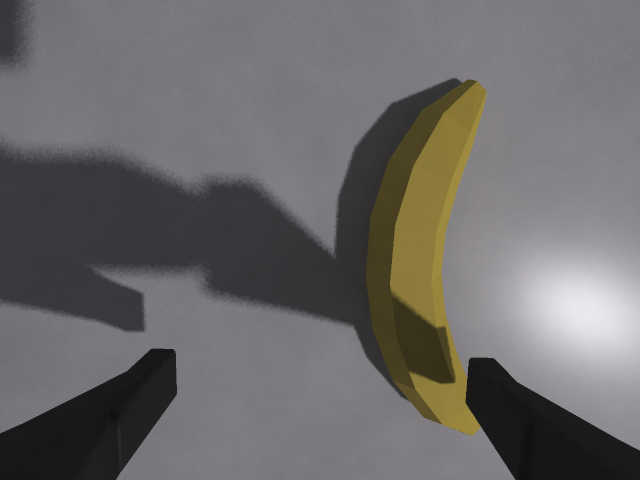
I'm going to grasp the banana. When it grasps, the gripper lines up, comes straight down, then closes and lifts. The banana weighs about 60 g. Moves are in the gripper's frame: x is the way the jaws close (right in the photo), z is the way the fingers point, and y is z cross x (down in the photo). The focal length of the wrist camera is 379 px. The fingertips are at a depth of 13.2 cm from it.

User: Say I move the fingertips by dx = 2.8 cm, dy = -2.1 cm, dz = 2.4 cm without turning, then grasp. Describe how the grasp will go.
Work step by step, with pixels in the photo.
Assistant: Open fingertips: [266, 296] and [517, 302]
Their height above the table: 0.8 cm
Way in: clear.
The fingers overlap it by 1.7 cm from their tips.
Width at the pads: 3.0 cm
Once gripped, the pads press on it head-on.
Weight: about 60 g
Center of mass: [421, 273], 1.4 cm horizontally from the middle of where it's gripped
The pads can hold that.
Answer: It's held firmly, and lifts cleanly.

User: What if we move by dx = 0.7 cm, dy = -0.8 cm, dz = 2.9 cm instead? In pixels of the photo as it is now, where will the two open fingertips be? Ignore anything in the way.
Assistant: [220, 321] and [460, 328]

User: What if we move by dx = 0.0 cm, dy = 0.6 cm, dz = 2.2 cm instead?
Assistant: [197, 361] and [445, 368]

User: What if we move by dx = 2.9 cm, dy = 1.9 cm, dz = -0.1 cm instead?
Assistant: [260, 427] and [547, 436]

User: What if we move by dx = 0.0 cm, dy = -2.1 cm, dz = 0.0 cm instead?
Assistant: [175, 313] and [471, 321]
